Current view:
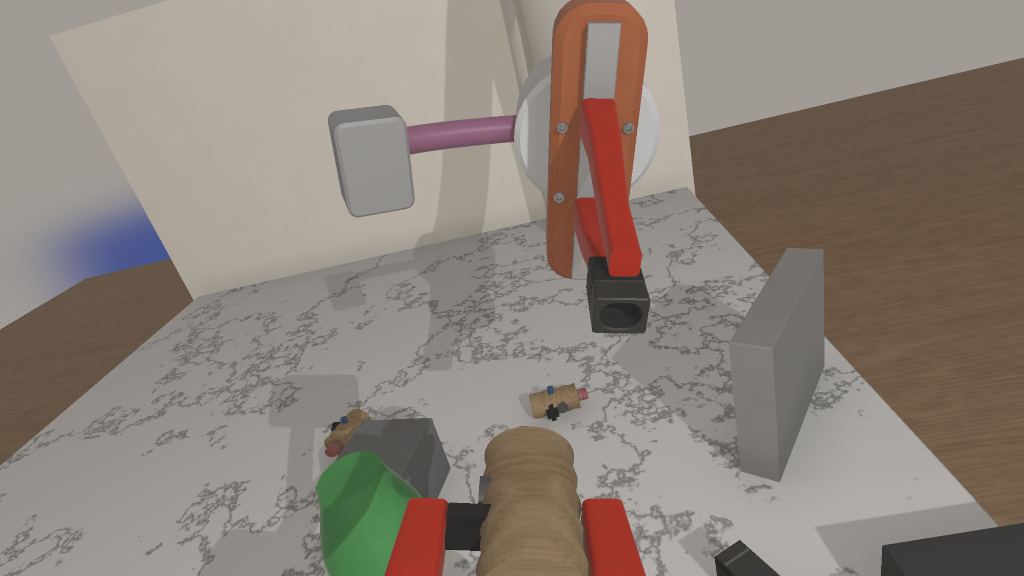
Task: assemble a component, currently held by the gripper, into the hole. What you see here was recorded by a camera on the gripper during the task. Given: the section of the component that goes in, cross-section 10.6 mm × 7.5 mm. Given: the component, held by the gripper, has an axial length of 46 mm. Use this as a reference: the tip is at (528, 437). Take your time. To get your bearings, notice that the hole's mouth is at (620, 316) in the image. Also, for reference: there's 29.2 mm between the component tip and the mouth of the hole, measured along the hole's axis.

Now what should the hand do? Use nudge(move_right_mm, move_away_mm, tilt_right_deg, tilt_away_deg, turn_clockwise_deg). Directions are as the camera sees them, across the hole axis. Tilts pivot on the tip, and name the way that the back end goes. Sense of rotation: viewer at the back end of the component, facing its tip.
nudge(28.4, -15.4, -3, 10, -3)
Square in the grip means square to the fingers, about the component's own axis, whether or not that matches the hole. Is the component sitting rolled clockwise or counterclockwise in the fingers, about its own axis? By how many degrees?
3° clockwise
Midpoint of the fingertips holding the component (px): (515, 514)
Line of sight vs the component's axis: 39°
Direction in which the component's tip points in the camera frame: [0.00, -0.41, 0.91]
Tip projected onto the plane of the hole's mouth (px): (529, 363)
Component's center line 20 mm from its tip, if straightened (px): (527, 502)
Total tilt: 10°
